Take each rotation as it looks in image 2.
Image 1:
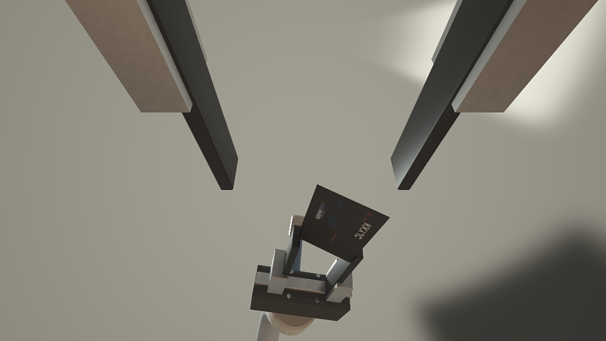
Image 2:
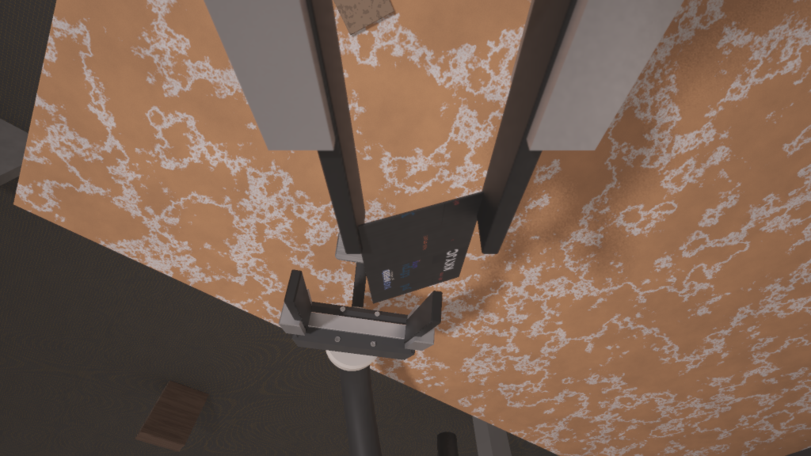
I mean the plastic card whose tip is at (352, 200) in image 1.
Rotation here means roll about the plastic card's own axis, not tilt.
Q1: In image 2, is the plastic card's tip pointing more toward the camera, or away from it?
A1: Away

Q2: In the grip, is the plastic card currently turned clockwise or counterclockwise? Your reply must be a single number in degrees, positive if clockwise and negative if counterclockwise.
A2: -18

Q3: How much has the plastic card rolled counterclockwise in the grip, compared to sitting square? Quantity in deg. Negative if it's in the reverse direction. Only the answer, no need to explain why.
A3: 18

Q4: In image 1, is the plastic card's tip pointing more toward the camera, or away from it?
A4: Toward
